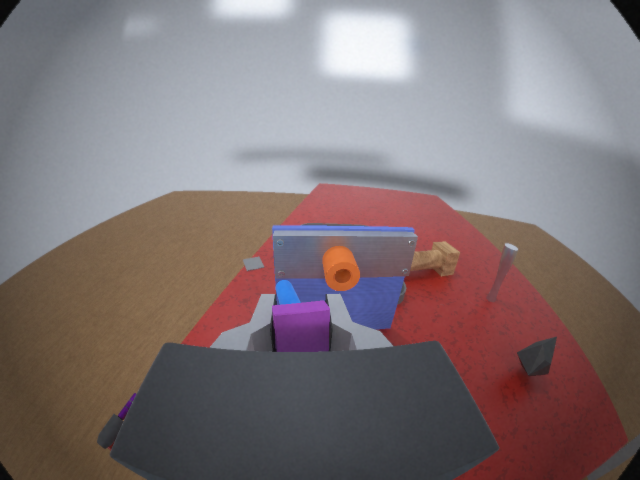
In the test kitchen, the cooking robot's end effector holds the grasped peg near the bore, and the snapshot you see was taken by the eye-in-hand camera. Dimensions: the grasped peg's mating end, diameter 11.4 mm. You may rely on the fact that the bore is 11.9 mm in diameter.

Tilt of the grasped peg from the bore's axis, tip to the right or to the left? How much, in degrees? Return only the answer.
left, 12 degrees
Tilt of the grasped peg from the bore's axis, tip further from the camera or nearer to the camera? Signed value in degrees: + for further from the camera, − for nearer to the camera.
16
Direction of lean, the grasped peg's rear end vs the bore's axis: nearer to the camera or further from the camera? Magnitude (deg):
nearer, 16 degrees
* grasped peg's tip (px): (284, 288)
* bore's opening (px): (343, 277)
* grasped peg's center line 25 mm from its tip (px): (289, 301)
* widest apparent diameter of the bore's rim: 17 px
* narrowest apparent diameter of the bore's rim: 14 px
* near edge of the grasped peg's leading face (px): (282, 280)
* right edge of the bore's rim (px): (351, 276)
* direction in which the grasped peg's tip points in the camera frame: [-0.25, -0.15, 0.96]
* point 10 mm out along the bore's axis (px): (345, 285)
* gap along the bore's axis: 1.1 cm
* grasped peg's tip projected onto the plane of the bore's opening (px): (284, 279)
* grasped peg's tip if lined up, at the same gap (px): (345, 285)
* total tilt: 20 degrees
